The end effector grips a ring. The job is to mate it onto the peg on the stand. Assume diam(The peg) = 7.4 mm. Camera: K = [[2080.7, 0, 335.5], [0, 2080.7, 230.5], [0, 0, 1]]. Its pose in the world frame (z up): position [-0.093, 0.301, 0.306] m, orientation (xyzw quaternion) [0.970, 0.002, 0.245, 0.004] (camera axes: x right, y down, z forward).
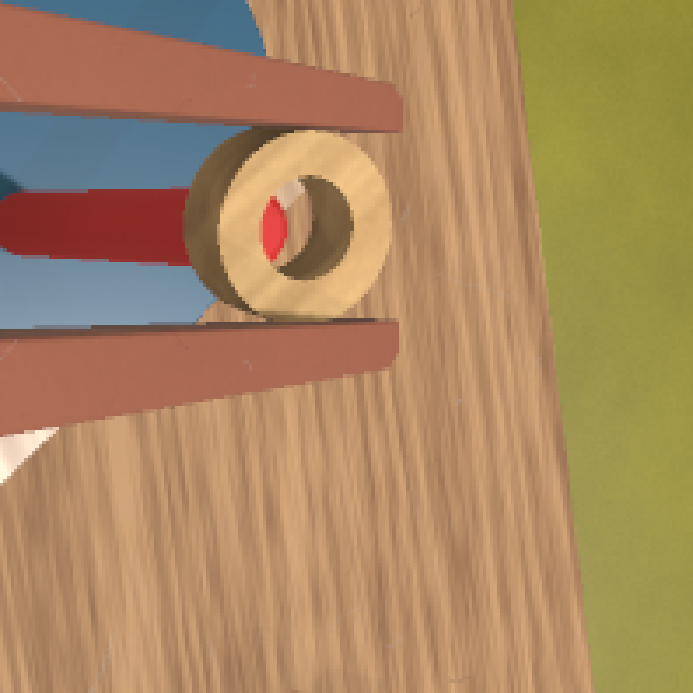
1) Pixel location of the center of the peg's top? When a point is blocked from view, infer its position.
(254, 228)
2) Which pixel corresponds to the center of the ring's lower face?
(267, 219)
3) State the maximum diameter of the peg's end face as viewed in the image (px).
62
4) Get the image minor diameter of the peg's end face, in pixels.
55
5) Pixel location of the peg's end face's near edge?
(227, 227)
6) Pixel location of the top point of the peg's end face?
(255, 197)
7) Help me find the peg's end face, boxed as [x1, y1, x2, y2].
[227, 197, 282, 259]
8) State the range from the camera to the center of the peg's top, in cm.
18.4 cm
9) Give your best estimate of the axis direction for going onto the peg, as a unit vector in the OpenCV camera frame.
[-0.47, -0.01, 0.88]
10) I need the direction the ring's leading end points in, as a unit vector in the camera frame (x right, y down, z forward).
[-0.50, -0.11, 0.86]
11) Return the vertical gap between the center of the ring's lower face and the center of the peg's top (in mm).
11.3
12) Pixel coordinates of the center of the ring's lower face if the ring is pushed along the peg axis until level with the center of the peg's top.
(210, 218)
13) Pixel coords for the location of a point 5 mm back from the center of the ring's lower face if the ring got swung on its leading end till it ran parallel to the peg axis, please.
(295, 219)
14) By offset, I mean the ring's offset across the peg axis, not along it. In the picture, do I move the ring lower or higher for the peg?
Move it lower in the picture.
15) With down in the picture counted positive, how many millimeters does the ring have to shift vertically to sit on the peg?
0.8 mm
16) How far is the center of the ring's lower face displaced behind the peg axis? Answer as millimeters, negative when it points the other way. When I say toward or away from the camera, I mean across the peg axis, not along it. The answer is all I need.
-4.4
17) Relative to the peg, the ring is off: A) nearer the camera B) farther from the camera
A
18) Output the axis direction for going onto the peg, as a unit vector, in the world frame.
[0.00, 0.00, -1.00]
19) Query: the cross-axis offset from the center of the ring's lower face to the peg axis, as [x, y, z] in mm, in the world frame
[4.4, -0.8, 0.0]
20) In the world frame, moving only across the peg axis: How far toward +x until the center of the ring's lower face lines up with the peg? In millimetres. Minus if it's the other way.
4.4
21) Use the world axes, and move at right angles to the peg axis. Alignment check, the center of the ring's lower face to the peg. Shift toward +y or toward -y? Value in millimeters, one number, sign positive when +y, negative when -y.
-0.8
